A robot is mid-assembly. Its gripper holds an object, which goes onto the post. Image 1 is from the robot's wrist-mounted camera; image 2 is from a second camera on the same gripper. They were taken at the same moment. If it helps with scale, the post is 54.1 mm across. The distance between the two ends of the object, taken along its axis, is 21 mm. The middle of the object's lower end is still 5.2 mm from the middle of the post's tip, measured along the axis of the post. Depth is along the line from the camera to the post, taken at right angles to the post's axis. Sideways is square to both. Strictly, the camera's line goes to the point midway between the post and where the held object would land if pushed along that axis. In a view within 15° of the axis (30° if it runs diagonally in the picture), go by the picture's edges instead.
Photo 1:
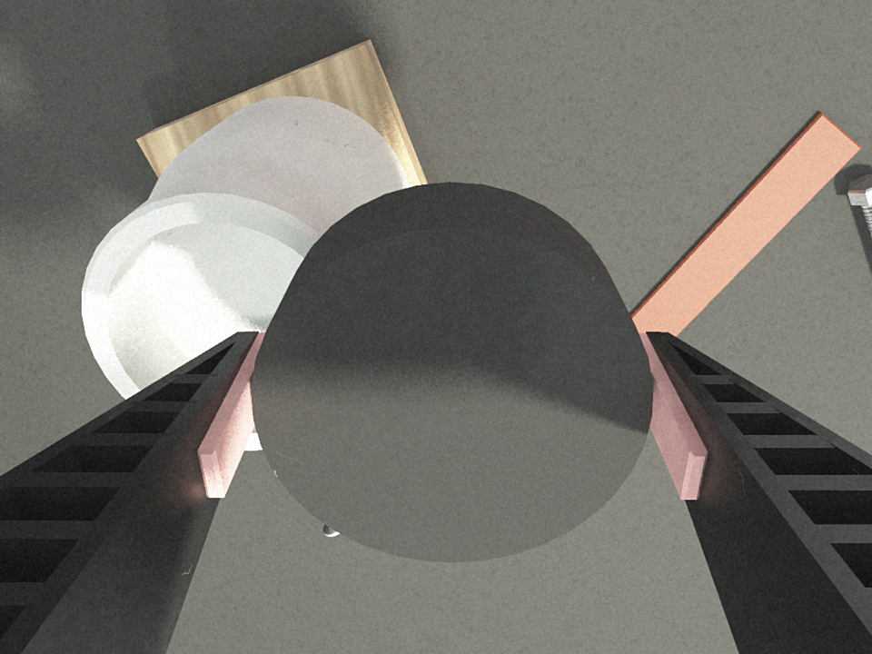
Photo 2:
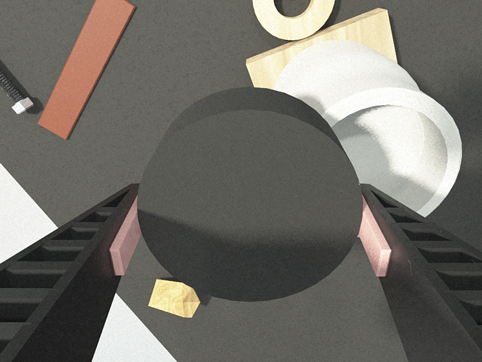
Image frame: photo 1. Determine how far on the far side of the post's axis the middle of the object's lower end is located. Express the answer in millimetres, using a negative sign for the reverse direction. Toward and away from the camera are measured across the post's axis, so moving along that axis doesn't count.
-14.1
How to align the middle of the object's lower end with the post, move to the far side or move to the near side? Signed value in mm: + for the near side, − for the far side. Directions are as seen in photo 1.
-14.1
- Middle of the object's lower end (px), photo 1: (451, 346)
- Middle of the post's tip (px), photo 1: (227, 336)
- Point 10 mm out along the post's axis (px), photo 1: (211, 364)
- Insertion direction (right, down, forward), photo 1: [0.01, -0.46, 0.89]
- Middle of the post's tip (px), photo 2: (376, 171)
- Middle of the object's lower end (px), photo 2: (249, 181)
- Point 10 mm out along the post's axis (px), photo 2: (386, 186)
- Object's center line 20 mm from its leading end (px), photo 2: (249, 215)
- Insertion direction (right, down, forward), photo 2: [0.01, -0.46, 0.89]
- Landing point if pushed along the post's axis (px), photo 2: (249, 173)
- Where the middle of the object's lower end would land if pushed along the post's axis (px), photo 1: (451, 332)
